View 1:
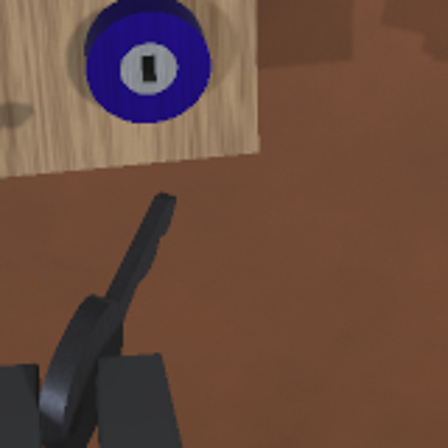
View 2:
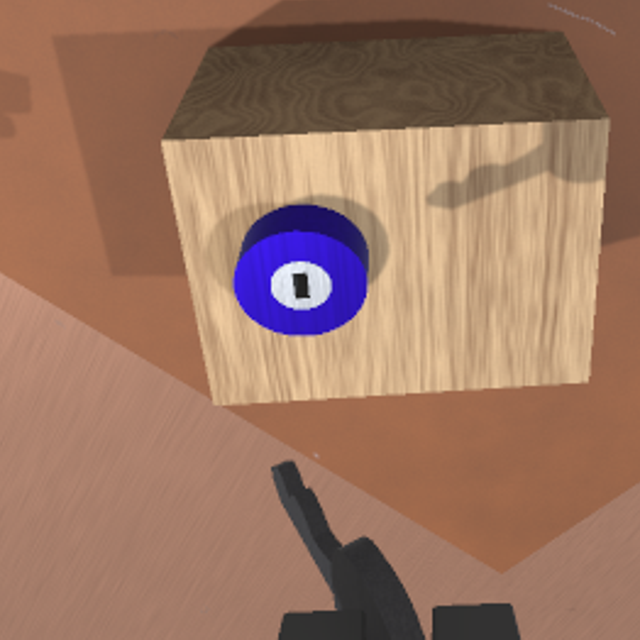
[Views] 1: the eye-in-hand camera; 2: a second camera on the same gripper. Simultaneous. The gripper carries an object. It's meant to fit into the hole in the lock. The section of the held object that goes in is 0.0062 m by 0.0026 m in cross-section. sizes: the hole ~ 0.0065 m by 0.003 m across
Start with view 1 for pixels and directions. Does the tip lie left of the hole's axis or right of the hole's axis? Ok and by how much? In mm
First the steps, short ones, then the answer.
Tip at (168, 197), hole at (148, 69)
Gap along the axis ≈ 41.7 mm
Pushed straight in, it lands at (144, 71)
Its miss has a component of 4.2 px left
Scale that way ≈ 4.69 px/mm
Offset = 4.2 / 4.69 = 0.9 mm
Answer: 0.9 mm left
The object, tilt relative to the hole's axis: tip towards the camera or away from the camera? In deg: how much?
9° towards
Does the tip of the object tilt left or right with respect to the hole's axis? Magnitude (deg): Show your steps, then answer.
Tip at (168, 197)
30 mm back along its center line: (92, 357)
If it were straight, that would be at (195, 339)
The difference has a component of 107.2 px left
At about 7.16 px/mm, that's 107.2 / 7.16 = 15.0 mm
Its tail end leans asin(15.0 / 30) = 30° that way, so its tip points right
Answer: 30° right
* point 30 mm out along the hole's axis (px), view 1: (165, 153)
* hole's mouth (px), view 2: (301, 285)
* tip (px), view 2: (279, 468)
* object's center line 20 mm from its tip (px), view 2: (334, 560)
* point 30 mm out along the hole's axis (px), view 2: (283, 408)
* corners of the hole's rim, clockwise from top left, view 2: (292, 273), (306, 272), (309, 297), (295, 298)
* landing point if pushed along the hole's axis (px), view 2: (305, 283)
